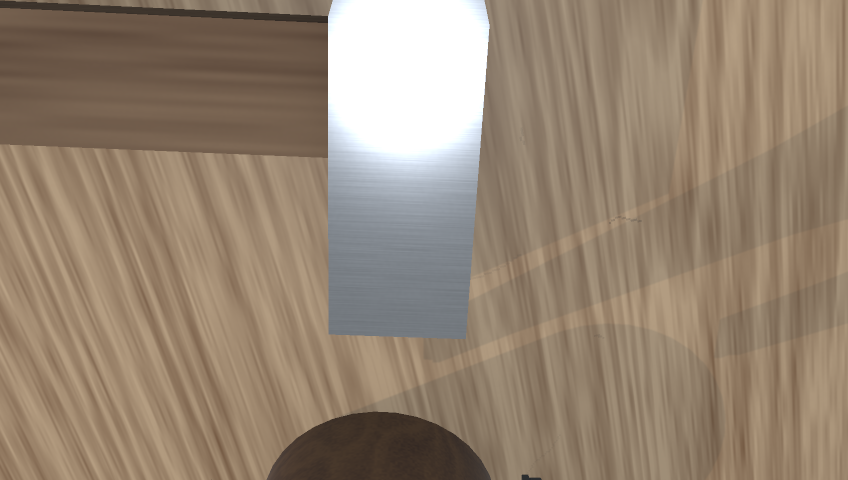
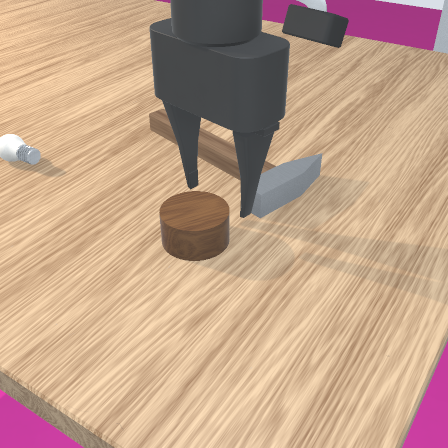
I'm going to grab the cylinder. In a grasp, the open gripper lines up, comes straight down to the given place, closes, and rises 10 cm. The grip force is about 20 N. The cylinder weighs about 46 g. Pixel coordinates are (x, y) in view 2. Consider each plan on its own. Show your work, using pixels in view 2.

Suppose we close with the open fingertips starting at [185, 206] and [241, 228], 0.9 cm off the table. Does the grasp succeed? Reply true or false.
Way in: clear.
The fingers overlap it by 2.1 cm from their tips.
They meet a corner or a slope.
That's too steep for friction to hold.
Answer: false

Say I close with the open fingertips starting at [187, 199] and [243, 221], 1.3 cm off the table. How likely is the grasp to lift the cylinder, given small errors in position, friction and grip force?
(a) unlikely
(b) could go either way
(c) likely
Way in: clear.
The fingers overlap it by 1.7 cm from their tips.
They meet a corner or a slope.
That's too steep for friction to hold.
Answer: a
